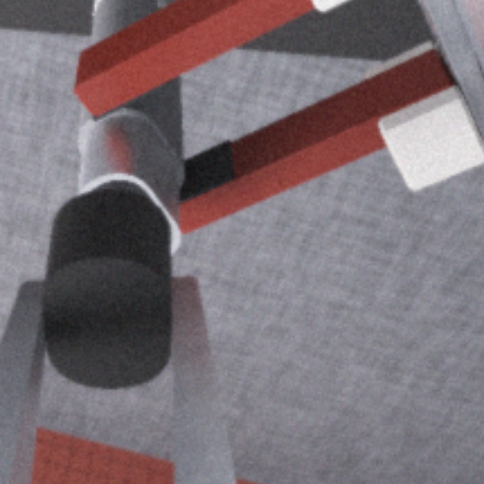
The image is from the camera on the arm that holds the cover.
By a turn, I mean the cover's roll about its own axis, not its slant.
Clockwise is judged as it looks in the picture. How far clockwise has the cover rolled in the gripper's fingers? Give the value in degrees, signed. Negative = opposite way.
2
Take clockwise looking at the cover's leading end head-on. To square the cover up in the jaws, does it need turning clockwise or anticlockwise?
Clockwise
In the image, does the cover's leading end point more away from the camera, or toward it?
Away
